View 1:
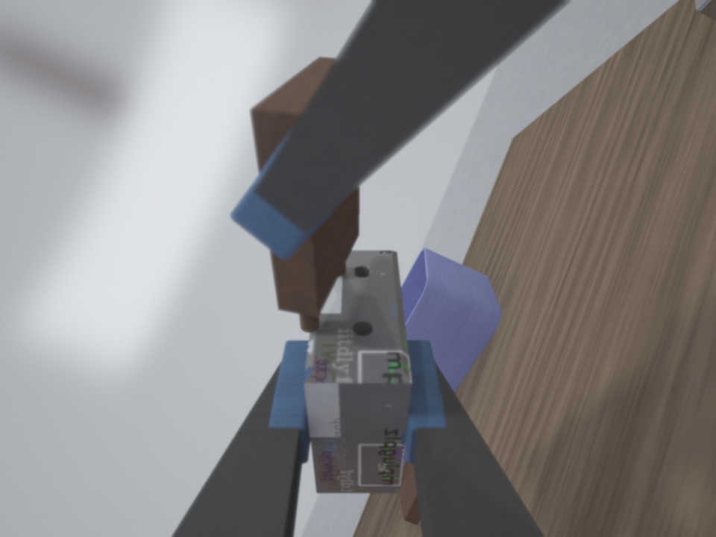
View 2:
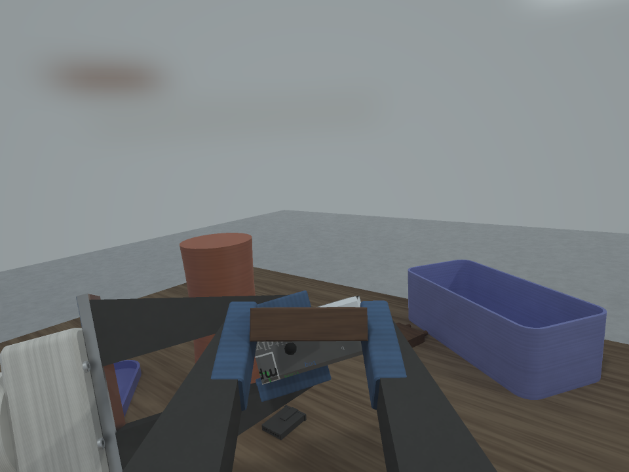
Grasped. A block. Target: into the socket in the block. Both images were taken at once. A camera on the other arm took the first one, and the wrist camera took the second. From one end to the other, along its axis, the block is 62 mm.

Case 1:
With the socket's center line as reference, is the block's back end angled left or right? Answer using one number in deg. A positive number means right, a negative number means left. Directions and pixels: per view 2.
0

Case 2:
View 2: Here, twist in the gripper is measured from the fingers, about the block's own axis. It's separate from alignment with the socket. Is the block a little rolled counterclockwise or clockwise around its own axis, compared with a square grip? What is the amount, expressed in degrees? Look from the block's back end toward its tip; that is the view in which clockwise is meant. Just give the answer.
0°

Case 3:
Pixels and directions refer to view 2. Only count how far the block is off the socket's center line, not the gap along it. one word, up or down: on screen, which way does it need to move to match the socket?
down

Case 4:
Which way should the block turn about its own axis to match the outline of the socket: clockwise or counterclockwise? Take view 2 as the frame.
counterclockwise

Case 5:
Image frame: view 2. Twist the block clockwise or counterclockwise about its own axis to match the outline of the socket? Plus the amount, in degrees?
16° counterclockwise

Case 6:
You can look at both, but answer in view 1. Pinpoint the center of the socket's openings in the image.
(362, 297)

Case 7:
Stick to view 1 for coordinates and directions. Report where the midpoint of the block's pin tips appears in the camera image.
(324, 298)

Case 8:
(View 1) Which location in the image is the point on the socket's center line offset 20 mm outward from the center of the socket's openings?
(362, 241)

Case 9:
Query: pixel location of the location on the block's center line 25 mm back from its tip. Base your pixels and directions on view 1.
(320, 226)

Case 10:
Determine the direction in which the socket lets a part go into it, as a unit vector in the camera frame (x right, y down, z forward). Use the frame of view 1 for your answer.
[0.00, 0.79, 0.62]

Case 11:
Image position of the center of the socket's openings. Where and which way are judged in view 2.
(316, 341)

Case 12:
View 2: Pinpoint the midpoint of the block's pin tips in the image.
(308, 318)

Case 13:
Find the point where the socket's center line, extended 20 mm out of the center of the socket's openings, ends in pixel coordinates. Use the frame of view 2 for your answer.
(317, 345)

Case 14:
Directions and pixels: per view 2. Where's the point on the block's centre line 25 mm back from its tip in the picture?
(308, 320)

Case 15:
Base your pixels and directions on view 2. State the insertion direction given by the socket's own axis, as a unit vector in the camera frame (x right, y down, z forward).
[-0.01, 0.17, 0.99]

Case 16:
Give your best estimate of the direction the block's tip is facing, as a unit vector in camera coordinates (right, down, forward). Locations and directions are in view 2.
[-0.01, 0.17, 0.99]

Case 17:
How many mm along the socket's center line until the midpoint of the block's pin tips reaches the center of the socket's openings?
0 mm

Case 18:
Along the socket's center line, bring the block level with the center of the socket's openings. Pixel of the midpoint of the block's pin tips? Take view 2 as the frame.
(308, 318)

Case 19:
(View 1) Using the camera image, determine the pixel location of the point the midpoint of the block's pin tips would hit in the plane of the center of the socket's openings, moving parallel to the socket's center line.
(324, 298)
